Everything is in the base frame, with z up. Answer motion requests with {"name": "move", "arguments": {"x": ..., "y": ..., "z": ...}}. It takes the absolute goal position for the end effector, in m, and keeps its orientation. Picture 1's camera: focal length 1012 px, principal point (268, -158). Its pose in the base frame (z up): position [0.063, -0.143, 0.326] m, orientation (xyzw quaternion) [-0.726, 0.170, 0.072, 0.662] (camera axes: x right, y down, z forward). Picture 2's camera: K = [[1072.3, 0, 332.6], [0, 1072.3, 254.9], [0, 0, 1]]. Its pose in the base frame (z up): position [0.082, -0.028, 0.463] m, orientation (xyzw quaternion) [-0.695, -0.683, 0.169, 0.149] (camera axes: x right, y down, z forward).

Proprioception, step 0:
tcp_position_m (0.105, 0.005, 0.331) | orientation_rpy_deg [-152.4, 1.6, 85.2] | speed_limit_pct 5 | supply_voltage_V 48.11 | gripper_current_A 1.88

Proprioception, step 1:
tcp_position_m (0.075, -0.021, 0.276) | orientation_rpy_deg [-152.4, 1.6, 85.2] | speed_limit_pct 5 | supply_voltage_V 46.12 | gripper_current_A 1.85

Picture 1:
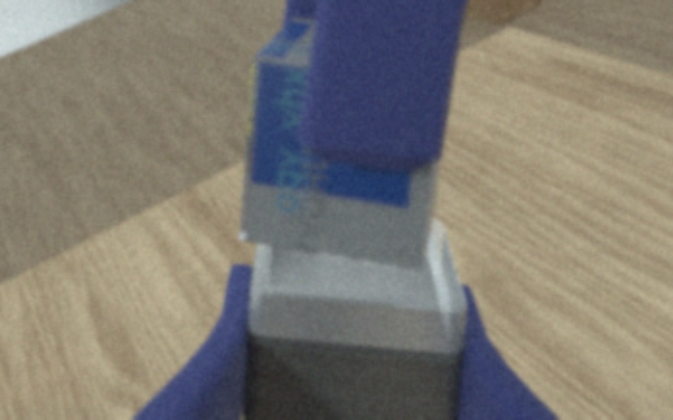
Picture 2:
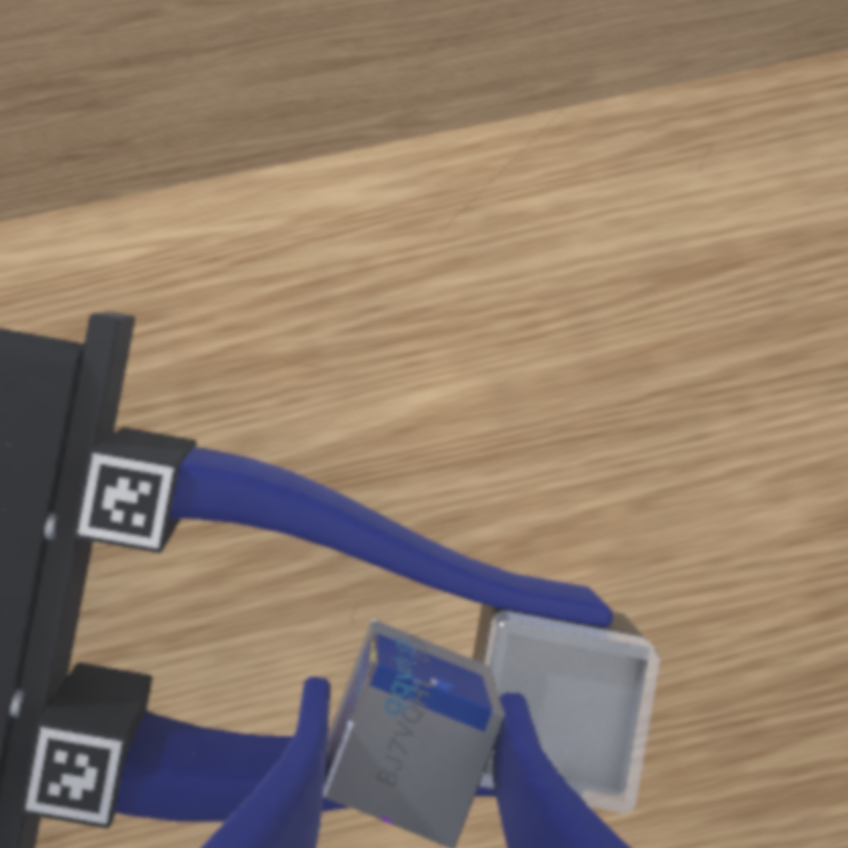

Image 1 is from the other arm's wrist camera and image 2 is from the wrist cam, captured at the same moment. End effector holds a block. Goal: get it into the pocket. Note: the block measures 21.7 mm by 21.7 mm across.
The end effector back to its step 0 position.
{"name": "move", "arguments": {"x": 0.105, "y": 0.005, "z": 0.331}}
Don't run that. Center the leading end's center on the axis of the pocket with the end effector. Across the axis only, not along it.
{"name": "move", "arguments": {"x": 0.084, "y": 0.009, "z": 0.272}}
